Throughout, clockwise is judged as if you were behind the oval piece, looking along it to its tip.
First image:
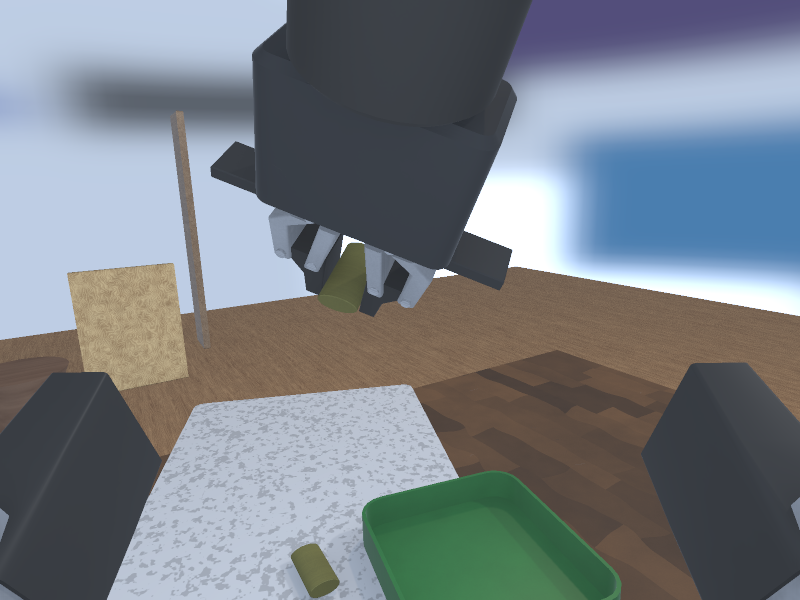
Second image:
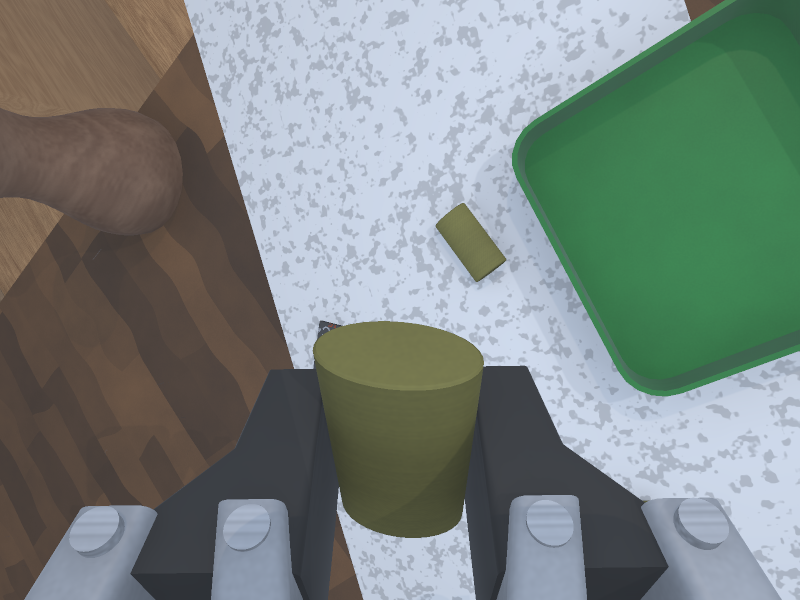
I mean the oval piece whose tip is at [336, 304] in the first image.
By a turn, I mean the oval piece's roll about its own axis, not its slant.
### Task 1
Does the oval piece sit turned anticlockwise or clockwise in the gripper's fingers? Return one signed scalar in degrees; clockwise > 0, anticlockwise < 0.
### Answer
9

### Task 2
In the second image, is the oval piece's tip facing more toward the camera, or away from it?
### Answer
Away
